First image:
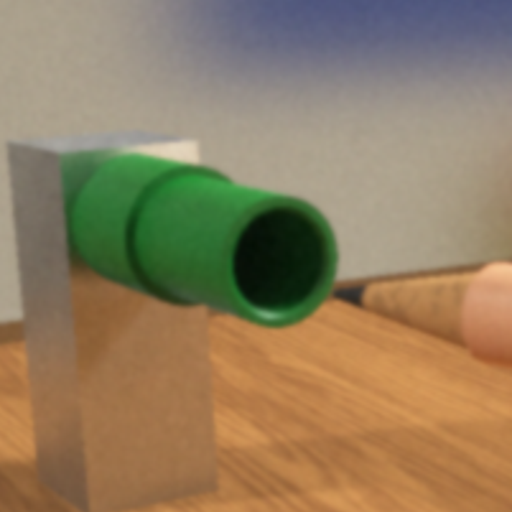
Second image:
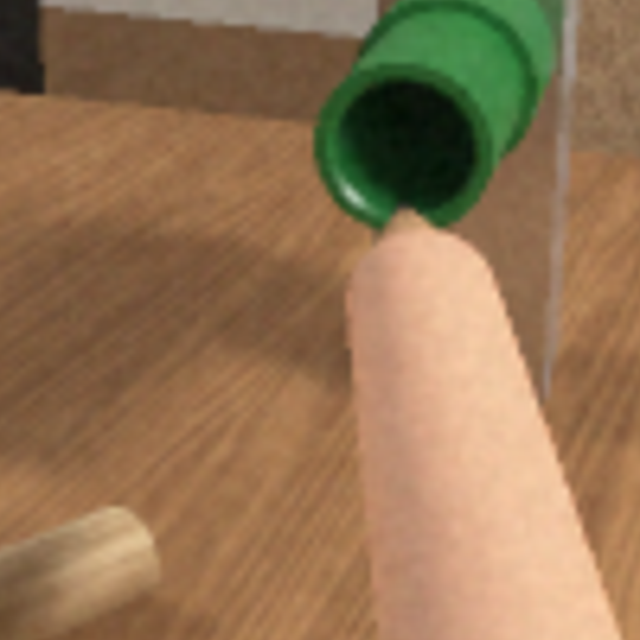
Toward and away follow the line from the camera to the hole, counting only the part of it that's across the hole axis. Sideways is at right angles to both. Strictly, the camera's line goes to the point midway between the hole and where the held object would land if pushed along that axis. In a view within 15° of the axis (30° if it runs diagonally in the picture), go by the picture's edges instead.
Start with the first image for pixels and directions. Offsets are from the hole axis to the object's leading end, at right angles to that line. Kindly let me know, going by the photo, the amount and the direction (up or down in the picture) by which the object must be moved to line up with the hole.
Up, 2.3 mm

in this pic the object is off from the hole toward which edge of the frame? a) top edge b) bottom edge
b

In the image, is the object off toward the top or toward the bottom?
Bottom

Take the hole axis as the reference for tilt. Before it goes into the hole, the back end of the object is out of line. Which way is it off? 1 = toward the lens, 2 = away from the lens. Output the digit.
2

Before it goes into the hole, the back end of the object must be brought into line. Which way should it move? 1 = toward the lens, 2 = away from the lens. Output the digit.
1

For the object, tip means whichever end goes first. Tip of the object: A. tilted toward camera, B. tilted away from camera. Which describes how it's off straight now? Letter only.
A

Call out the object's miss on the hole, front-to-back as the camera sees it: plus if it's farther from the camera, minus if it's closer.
+3.4 mm

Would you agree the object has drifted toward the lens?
No

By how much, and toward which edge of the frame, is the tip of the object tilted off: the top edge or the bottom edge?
7° toward the bottom edge

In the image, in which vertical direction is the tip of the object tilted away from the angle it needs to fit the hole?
Down
